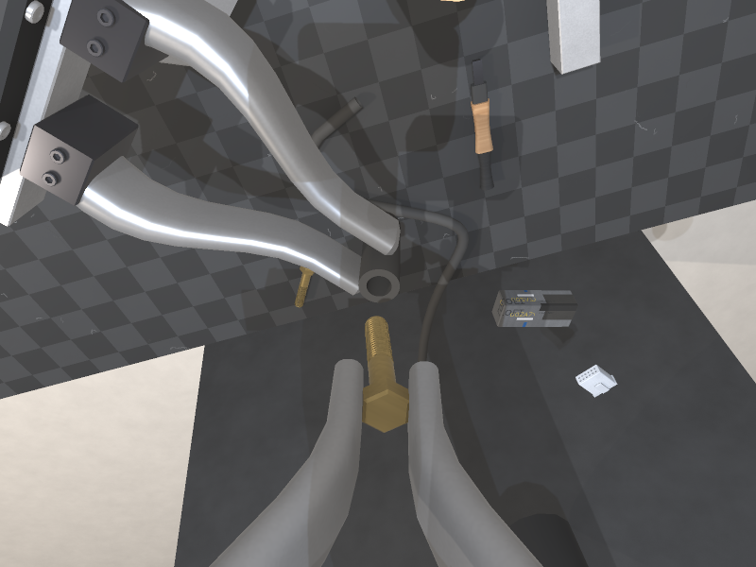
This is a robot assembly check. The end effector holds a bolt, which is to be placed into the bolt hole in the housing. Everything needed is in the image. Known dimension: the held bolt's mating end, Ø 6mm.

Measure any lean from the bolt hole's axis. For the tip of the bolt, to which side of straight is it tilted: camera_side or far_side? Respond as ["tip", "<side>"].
["tip", "far_side"]

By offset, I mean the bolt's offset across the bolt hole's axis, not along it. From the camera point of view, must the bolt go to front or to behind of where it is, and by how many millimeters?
To behind, 3.5 mm

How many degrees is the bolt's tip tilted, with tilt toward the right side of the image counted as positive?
-5°

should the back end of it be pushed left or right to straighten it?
left

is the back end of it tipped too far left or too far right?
right
